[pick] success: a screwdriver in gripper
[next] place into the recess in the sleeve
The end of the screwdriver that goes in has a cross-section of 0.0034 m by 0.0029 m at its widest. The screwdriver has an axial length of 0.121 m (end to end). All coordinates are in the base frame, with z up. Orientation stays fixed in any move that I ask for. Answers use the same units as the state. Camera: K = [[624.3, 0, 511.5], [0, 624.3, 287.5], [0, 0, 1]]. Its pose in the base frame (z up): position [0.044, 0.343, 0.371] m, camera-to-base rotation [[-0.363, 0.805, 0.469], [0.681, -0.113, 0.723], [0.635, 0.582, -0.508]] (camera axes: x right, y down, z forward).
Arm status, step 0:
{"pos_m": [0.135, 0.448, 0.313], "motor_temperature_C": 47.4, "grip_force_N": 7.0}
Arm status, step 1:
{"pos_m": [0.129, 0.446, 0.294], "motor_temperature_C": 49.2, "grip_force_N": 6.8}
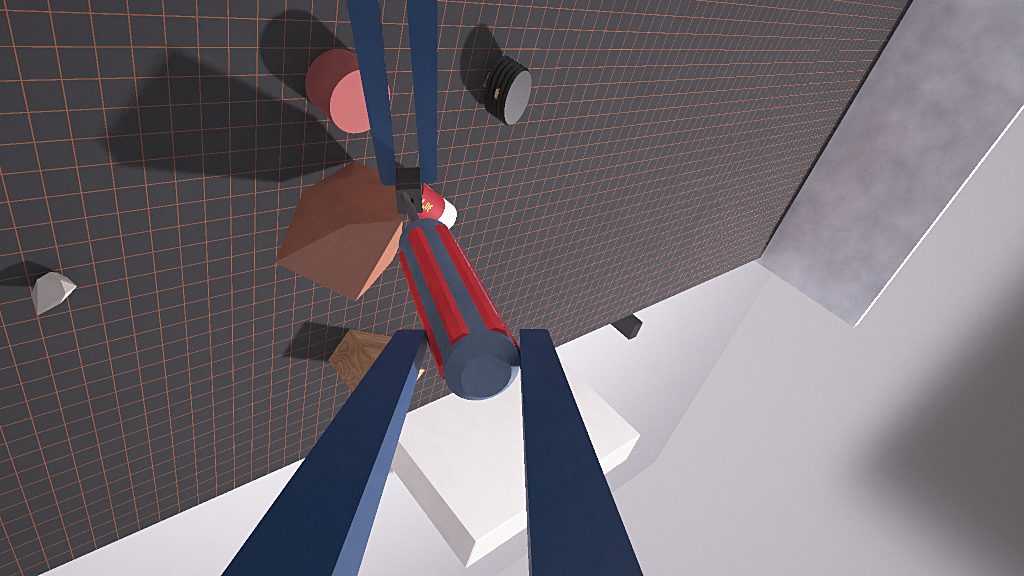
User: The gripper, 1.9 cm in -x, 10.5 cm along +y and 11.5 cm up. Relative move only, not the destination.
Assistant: [-0.019, 0.105, 0.115]
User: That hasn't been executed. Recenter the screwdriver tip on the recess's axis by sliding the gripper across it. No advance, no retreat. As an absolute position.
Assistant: [0.136, 0.449, 0.296]
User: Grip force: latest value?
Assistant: 6.8 N
